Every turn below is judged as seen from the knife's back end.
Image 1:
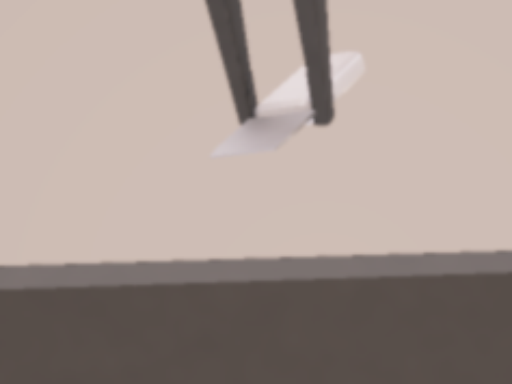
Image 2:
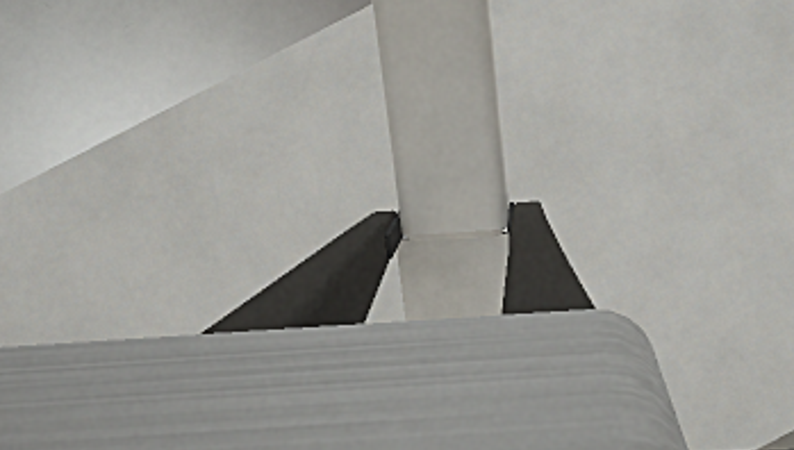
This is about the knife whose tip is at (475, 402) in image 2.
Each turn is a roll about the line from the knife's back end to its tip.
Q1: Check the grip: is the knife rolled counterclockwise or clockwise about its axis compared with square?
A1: Clockwise
